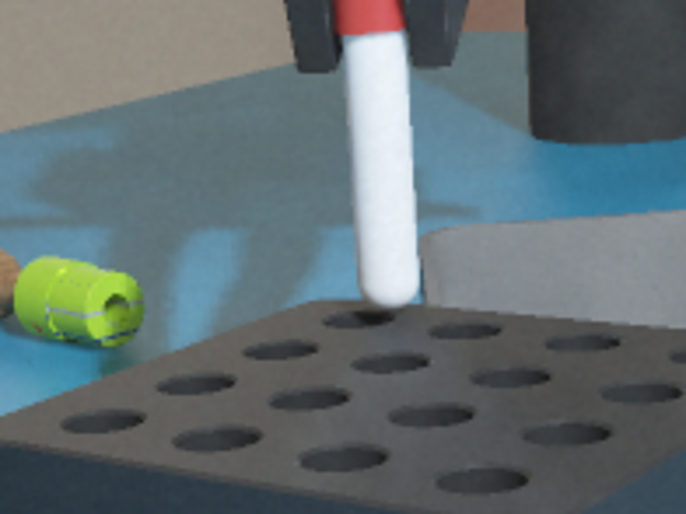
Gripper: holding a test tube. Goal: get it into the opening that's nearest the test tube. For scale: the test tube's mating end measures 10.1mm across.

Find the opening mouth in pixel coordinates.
(358, 319)
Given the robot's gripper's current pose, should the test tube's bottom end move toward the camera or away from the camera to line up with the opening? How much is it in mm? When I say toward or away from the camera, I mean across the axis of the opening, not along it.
Unclear from this view: probably between 7.0 mm toward and 4.0 mm away. A closer look or another angle would help.
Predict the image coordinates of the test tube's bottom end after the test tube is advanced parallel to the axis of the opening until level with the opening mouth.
(389, 312)
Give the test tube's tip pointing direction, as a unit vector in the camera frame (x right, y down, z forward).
[0.08, 0.94, 0.33]
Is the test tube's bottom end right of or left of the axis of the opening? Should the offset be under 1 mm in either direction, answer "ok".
right
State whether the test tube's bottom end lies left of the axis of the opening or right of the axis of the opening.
right
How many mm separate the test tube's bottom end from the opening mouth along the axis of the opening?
0.5 mm
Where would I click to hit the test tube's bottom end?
(389, 309)
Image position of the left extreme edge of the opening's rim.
(323, 321)
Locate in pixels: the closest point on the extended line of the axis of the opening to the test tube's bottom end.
(358, 316)
